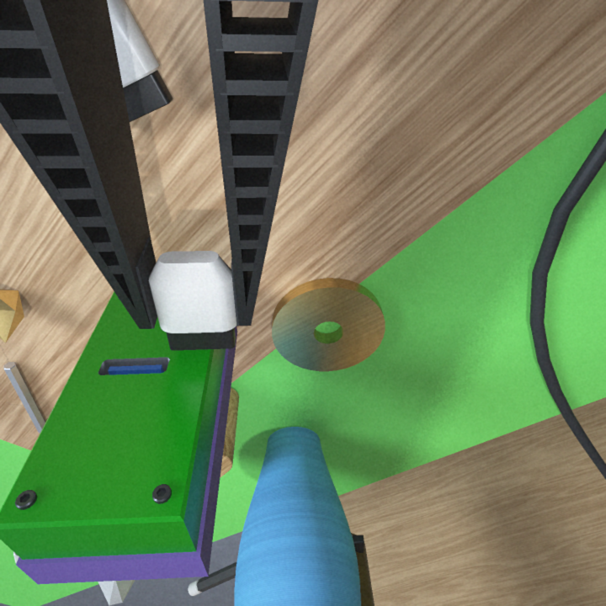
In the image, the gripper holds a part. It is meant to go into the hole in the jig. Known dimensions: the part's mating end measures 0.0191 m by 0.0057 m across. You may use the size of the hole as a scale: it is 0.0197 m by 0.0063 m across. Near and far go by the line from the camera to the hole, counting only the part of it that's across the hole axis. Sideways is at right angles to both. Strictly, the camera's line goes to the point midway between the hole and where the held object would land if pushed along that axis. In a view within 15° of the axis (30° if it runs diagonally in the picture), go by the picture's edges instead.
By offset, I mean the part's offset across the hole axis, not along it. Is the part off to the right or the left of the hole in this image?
The right

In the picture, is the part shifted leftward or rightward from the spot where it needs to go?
It's shifted rightward.

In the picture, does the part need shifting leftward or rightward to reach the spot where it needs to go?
It needs shifting leftward.

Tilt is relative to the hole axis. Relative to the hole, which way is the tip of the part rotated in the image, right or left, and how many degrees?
Left, 2.0 degrees

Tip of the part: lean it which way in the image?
Right

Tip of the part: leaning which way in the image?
Left

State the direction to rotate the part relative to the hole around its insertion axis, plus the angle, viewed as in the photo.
clockwise, 2.0°

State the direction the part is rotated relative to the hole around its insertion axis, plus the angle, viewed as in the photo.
counterclockwise, 2.0°
